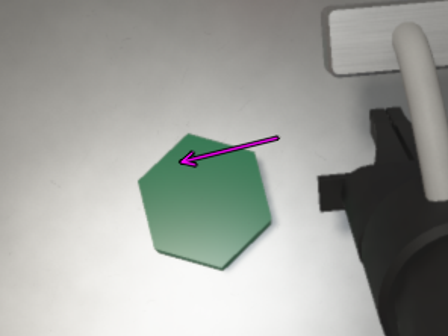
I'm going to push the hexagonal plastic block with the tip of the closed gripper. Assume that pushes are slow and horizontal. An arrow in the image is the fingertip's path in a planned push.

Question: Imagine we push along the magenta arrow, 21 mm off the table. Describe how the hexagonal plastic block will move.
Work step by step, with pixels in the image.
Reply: The push goes from (277, 138) to (181, 161).
In the image, it goes mostly left.
The center of mass is at (205, 203).
The push's line passes above the center of mass.
Pushing left, above the center of mass, turns it counterclockwise.
Answer: It slides, and turns counterclockwise by about 40° (seen from above).
